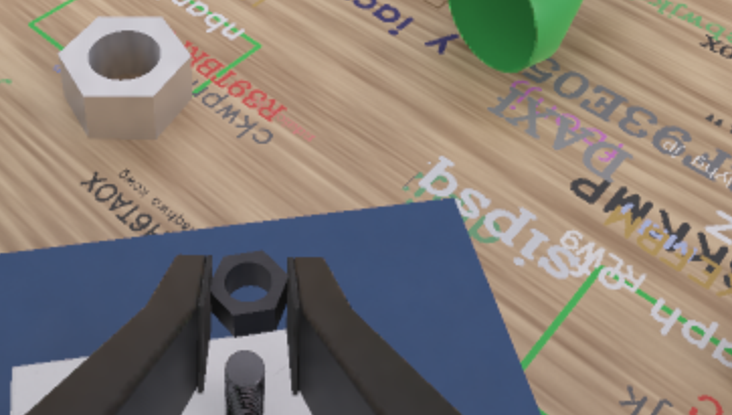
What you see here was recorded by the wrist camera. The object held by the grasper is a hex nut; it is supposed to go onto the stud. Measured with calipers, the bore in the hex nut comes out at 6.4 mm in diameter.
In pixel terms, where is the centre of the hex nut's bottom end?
[250, 305]

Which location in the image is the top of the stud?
[245, 367]

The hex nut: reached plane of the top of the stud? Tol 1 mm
no

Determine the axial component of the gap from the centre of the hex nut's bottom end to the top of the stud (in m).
0.0137

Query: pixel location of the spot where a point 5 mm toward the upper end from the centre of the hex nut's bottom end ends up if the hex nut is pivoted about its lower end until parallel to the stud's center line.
[250, 283]

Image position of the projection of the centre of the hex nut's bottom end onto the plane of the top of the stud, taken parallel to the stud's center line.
[249, 360]

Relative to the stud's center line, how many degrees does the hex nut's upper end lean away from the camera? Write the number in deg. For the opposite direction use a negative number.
3

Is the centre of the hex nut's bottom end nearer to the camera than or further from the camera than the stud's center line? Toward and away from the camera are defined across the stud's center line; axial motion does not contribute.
further

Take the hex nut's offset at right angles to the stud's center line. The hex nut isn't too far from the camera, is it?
Yes, it is.

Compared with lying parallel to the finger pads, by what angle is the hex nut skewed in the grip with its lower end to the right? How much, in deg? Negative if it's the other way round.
3

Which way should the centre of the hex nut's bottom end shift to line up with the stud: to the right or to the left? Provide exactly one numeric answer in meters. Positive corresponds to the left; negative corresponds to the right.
0.0006
